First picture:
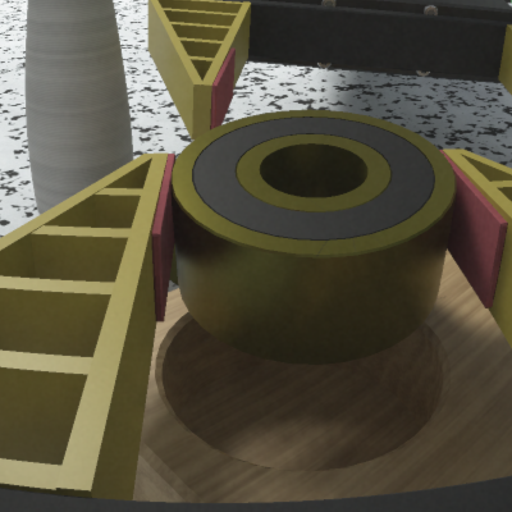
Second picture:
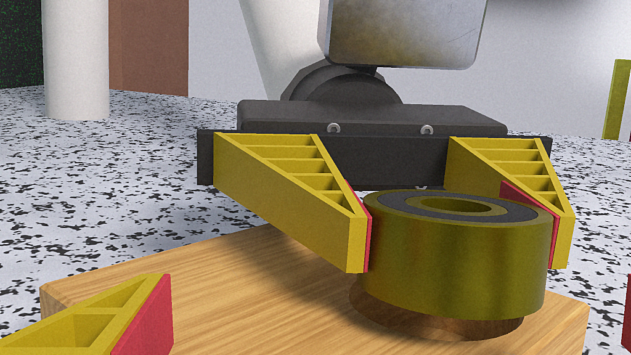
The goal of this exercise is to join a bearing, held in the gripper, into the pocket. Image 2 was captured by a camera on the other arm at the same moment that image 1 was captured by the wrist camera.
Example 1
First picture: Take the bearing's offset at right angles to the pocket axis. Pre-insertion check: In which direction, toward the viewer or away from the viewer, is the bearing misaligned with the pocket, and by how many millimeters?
Away from the viewer, 13.4 mm

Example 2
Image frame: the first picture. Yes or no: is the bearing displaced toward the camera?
No

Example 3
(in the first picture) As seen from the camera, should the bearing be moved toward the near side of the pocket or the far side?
near

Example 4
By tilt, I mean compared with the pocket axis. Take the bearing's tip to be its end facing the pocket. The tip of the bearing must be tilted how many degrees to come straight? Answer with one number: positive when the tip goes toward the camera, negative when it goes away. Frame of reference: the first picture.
+6°

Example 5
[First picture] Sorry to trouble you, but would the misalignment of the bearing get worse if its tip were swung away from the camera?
Yes

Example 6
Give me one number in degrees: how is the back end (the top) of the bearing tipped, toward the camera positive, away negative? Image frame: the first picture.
+6°
